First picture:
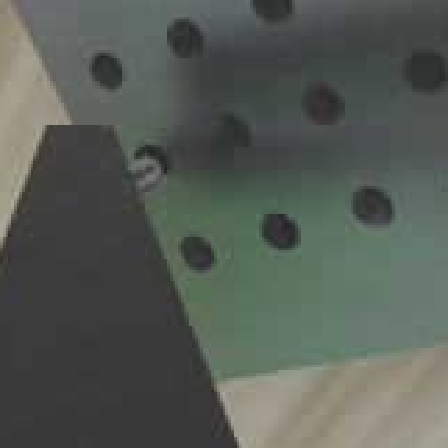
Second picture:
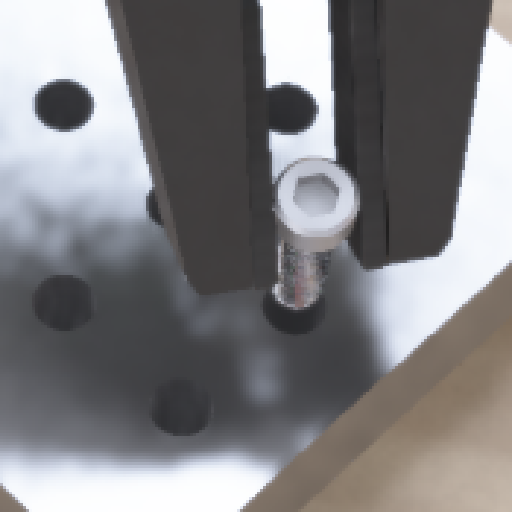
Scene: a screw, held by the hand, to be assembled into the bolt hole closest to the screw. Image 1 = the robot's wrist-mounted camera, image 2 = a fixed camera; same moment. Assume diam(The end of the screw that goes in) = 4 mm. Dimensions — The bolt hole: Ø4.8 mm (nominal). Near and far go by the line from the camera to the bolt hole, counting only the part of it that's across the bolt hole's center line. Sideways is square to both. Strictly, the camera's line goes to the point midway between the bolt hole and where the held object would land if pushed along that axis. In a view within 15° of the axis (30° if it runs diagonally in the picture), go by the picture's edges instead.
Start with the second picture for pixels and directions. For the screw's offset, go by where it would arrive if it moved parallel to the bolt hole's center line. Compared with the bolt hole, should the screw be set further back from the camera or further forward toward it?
Further forward

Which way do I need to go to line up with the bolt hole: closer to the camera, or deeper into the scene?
Closer to the camera.

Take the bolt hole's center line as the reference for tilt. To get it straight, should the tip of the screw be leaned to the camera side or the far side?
Lean it 8° to the camera side.

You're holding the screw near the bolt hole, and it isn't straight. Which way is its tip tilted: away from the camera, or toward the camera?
away
